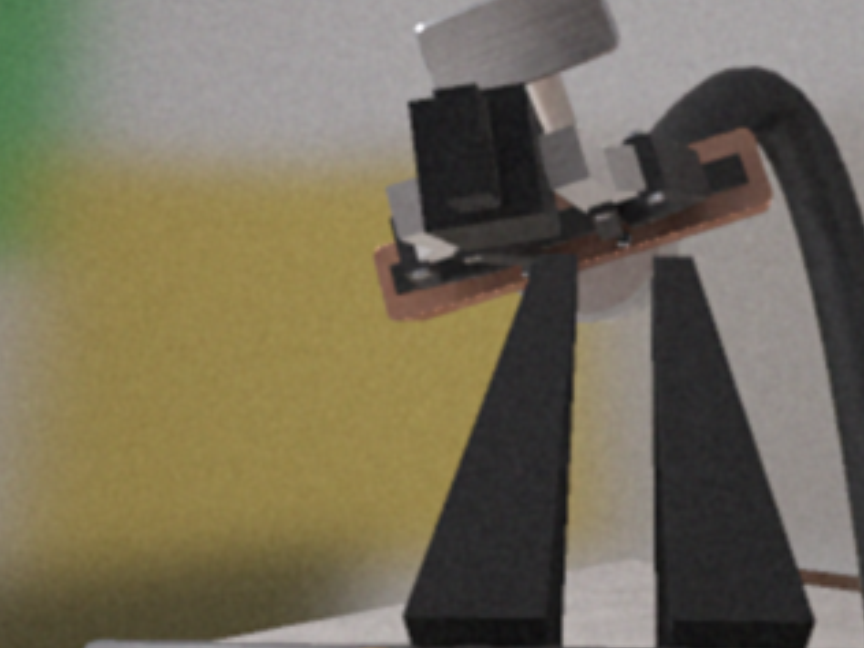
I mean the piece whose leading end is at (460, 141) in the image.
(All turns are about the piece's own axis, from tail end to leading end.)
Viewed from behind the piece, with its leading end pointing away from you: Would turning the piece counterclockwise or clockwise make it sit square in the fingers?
clockwise
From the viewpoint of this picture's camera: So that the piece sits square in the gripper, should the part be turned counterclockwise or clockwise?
counterclockwise
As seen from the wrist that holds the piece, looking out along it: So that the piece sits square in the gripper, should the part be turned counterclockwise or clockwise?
clockwise
